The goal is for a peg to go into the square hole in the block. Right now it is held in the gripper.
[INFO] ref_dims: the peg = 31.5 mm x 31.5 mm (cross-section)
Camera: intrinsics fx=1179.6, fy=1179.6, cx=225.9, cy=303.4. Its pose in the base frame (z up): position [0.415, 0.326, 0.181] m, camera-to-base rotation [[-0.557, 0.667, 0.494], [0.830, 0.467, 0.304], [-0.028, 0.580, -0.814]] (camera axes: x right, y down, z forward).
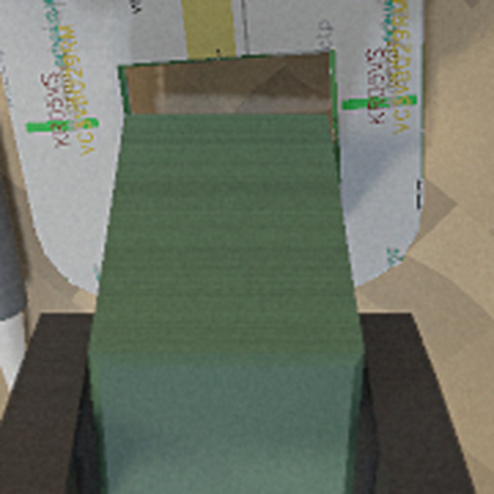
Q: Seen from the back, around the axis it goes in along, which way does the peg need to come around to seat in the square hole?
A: Counterclockwise
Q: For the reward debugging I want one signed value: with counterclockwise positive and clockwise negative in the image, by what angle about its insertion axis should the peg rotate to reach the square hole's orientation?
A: 5°
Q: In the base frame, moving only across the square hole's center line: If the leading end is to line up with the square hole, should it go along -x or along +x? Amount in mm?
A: -x, 3.9 mm
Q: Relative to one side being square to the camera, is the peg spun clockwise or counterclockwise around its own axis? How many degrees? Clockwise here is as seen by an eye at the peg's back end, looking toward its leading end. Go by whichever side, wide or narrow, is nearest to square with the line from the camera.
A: 0 degrees
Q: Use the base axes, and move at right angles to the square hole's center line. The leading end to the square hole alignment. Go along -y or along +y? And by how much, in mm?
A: -y, 1.2 mm
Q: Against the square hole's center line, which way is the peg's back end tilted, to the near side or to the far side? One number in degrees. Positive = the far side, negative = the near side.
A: 0
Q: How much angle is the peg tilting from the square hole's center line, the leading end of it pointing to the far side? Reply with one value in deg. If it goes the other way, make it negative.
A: 0
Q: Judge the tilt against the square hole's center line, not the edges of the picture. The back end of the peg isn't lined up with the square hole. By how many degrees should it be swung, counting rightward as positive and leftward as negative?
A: -2°
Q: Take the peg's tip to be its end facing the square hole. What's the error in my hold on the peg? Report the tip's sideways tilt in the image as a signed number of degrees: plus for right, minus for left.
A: -2°
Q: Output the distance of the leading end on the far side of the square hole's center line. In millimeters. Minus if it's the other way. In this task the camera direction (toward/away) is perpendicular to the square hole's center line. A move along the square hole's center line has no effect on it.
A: +3.9
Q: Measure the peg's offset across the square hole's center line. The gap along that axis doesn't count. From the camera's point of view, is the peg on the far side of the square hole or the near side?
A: The far side
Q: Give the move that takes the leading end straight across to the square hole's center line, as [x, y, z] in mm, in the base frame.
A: [-3.9, -1.2, 0.0]
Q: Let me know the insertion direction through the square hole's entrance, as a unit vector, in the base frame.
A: [0.00, 0.00, -1.00]
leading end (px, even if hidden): (226, 197)
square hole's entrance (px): (234, 154)
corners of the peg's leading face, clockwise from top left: (133, 117), (319, 117), (311, 270), (141, 270)
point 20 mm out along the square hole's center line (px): (232, 216)
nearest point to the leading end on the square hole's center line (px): (233, 176)
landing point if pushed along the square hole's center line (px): (227, 174)
